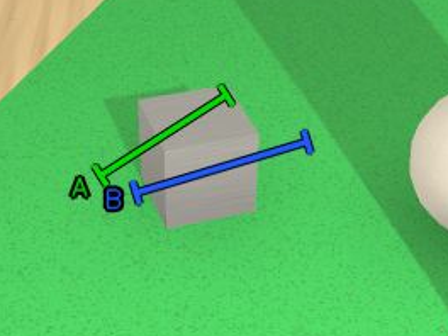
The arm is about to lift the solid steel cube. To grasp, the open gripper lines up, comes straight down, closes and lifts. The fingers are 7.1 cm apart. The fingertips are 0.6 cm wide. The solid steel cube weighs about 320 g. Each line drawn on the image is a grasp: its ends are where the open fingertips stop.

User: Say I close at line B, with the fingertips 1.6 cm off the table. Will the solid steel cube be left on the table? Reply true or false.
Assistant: false
